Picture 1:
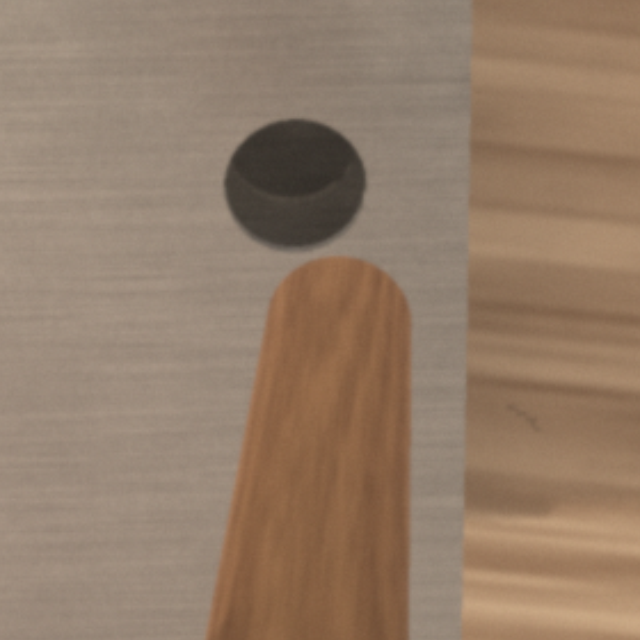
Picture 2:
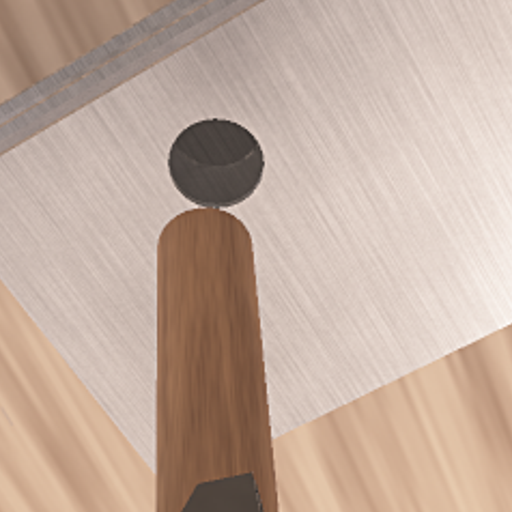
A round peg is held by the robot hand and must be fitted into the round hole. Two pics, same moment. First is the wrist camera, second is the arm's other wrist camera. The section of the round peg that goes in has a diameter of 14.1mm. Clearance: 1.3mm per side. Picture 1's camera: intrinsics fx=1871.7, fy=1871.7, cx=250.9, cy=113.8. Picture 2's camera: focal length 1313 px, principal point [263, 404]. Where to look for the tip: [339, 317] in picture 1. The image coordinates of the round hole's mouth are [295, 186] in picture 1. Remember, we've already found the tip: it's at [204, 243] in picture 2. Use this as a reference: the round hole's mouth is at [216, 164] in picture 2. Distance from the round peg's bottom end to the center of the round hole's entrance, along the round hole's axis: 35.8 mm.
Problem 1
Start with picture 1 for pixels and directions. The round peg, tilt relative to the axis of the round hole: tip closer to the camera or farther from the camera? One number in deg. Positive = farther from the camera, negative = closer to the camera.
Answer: 1
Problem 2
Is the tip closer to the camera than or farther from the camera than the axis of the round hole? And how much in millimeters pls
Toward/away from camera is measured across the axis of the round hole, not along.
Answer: 0.5 mm farther
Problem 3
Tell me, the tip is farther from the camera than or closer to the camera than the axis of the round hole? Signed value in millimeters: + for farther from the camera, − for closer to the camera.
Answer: 0.5
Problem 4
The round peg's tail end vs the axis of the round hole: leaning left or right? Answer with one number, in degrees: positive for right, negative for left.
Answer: -5
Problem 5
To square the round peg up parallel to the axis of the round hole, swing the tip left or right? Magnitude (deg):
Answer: 5° left
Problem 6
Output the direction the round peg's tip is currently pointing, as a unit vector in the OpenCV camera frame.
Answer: [0.09, -0.30, 0.95]
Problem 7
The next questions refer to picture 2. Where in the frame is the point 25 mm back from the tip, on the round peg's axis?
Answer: [209, 342]
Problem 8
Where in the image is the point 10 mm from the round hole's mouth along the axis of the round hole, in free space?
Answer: [215, 188]
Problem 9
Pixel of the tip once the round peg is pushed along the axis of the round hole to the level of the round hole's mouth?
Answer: [207, 148]
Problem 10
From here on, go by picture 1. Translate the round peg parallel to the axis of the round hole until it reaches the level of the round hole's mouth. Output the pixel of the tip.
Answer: [323, 188]
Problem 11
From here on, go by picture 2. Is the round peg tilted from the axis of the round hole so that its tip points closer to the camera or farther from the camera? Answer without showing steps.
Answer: closer
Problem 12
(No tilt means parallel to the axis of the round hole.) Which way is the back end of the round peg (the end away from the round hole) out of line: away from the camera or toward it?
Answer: Away from the camera
